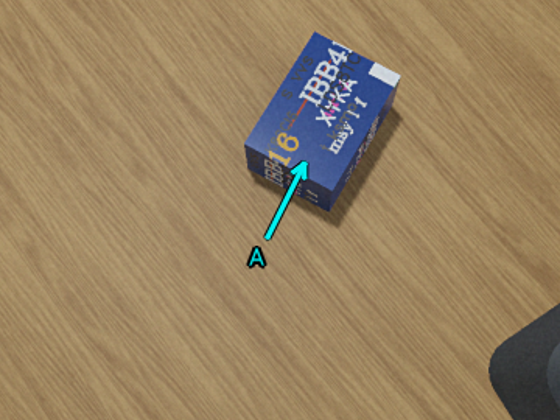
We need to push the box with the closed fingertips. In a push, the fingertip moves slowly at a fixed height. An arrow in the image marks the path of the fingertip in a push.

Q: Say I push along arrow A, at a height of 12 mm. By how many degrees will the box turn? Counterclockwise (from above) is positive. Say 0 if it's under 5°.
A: 0
